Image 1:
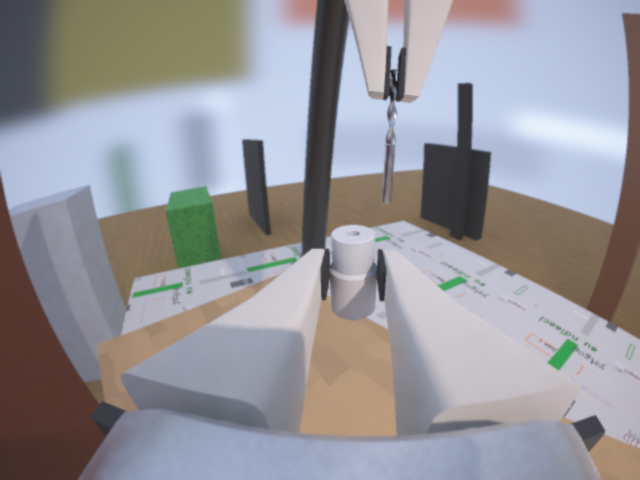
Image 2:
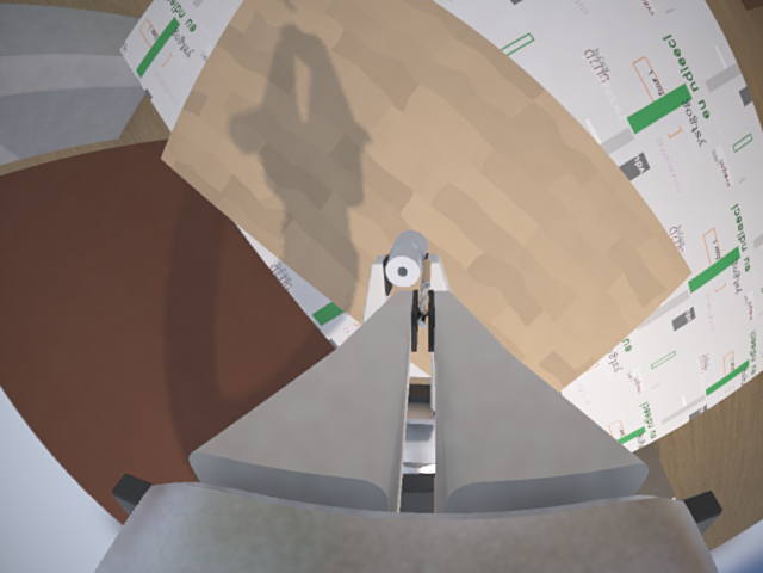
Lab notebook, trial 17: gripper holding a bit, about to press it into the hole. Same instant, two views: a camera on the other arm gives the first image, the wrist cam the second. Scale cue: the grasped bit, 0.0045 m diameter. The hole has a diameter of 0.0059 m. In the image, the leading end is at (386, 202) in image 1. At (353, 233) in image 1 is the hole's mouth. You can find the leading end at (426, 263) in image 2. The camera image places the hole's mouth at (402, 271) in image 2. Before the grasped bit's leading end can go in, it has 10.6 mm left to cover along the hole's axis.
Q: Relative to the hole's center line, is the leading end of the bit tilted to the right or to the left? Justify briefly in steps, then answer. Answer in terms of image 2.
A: Leading end at (426, 263)
50 mm back along its center line: (423, 312)
If it were straight, that would be at (415, 316)
The difference has a component of 6.6 px to the right
At about 2.64 px/mm, that's 6.6 / 2.64 = 2.5 mm
Its rear end leans asin(2.5 / 50) = 3° that way, so its leading end points to the left
Final answer: left
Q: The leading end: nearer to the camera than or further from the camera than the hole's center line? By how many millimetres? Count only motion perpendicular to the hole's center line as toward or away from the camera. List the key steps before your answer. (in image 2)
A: Image 2: leading end at (426, 263), hole at (402, 271)
Image 1: leading end at (386, 202), hole at (353, 233)
Let g be the gap along the axis, d the offset away from image 2's camera, and s the offset to the right in image 2
s ≈ 11.1 mm
In image 2 it looks -8.3 mm out along the axis: 0.45 g + 0.89 d - 0.06 s = -8.3
In image 1 it looks 13.5 mm out along the axis: 0.91 g - 0.39 d - 0.14 s = 13.5
Solving: g = 10.6 mm, d = -13.9 mm
Final answer: nearer, 13.9 mm
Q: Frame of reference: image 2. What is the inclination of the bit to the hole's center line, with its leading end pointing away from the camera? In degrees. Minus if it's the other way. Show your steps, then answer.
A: If it were straight, the bit would be seen about 24° from end-on
It's seen about 22° from end-on
Its rear end leans 24 - 22 = 2° nearer to the camera, so its leading end points further from the camera
Final answer: 2
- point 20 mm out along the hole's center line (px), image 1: (352, 188)
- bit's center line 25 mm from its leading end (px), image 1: (390, 147)
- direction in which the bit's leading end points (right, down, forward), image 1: [-0.02, 0.91, 0.40]
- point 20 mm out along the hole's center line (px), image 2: (396, 288)
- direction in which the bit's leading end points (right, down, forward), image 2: [0.12, -0.43, 0.89]
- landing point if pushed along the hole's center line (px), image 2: (428, 255)
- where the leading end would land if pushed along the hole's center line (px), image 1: (385, 224)
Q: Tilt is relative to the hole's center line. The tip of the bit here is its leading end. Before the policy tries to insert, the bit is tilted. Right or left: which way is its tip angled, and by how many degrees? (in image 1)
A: Left, 3 degrees
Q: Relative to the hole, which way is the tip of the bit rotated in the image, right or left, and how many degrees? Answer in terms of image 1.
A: Left, 3 degrees
